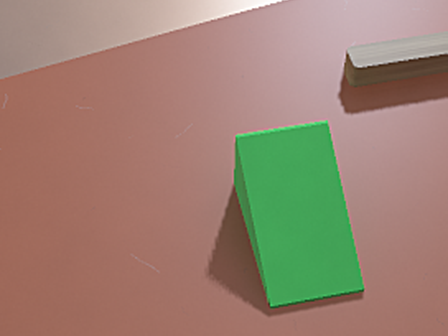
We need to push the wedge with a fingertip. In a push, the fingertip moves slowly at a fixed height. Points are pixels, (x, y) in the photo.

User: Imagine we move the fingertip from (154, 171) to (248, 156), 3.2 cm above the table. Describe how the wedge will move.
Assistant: It slides, and turns clockwise by about 20° (seen from above).
